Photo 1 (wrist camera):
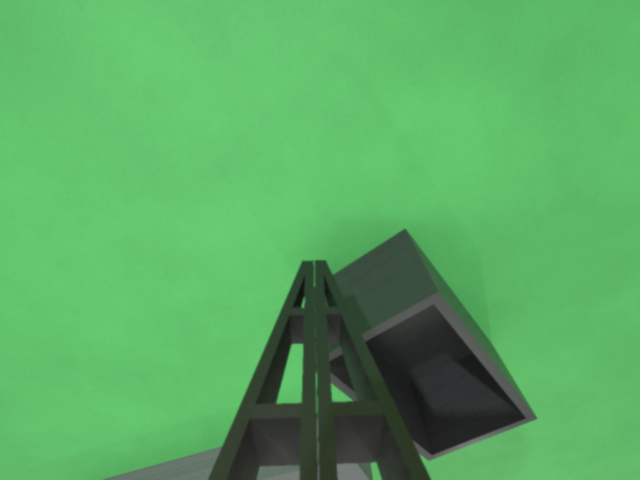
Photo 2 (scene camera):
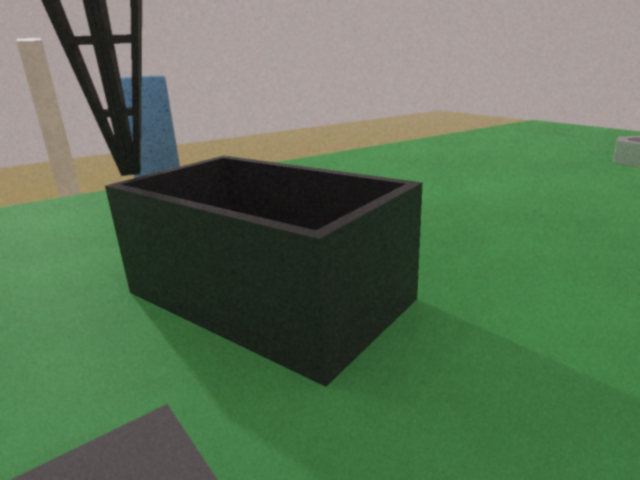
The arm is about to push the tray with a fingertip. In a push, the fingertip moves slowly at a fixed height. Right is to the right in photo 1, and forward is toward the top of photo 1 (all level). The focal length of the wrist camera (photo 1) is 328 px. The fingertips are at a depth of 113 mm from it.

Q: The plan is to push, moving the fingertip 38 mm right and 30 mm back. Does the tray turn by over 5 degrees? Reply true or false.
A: true

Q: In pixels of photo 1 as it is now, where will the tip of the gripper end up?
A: [411, 327]

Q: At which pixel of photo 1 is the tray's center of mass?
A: [415, 345]
